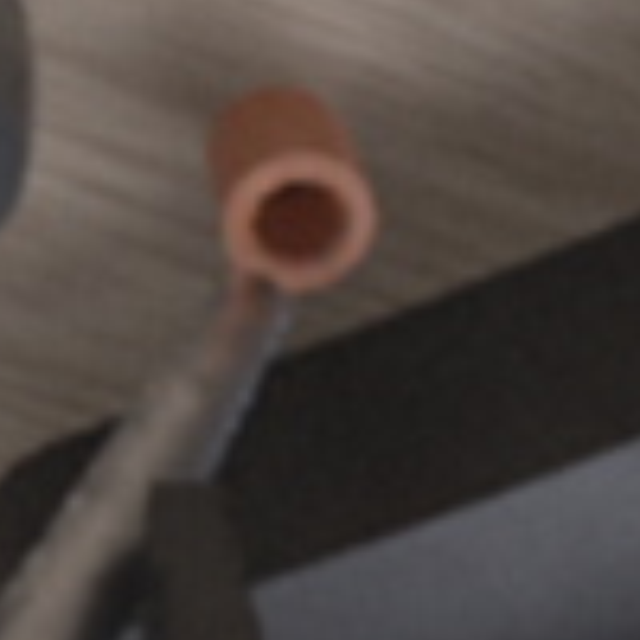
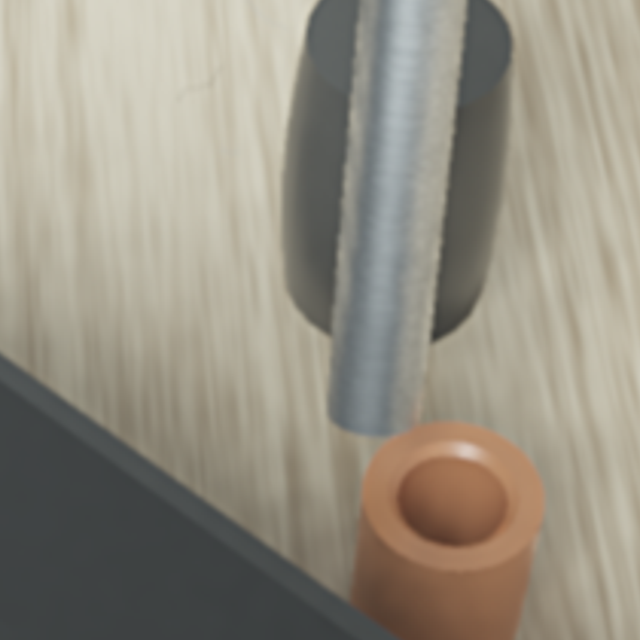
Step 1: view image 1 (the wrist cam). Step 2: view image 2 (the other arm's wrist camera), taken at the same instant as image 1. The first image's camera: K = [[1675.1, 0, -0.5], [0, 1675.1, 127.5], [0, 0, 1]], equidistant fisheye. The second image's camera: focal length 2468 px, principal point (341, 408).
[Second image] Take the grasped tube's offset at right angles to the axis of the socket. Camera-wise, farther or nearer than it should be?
Farther
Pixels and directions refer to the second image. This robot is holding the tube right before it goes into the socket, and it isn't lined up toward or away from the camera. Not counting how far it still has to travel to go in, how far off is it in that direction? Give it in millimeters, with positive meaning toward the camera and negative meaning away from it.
-2.3 mm
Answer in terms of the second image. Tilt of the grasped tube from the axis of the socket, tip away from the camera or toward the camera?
toward
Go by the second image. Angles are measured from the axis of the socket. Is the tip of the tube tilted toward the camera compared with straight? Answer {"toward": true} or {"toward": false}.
{"toward": true}
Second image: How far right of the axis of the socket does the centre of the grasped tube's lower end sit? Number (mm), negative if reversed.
-9.7
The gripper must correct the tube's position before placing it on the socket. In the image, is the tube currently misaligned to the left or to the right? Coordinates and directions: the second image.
To the left
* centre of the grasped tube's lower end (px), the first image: (248, 307)
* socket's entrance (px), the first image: (298, 224)
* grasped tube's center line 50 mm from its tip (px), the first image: (151, 471)
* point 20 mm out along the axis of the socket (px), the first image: (324, 304)
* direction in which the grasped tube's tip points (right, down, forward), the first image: [0.32, -0.22, 0.92]
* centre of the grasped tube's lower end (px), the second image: (373, 412)
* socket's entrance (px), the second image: (453, 494)
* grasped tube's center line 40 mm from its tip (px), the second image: (407, 58)
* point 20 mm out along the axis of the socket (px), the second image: (472, 379)
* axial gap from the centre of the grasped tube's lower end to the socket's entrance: 9.4 mm
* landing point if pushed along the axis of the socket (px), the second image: (367, 465)
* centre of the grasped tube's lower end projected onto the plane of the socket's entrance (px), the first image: (238, 270)
